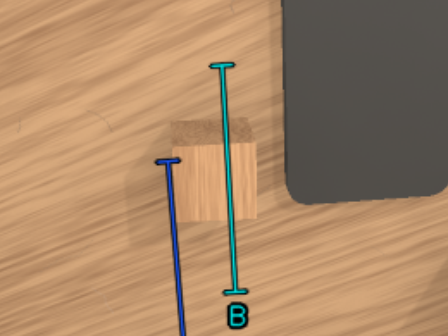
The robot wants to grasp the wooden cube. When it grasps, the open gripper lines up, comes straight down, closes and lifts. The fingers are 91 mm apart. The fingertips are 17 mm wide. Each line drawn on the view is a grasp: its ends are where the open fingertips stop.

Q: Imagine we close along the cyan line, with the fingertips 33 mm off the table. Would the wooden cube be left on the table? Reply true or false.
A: true
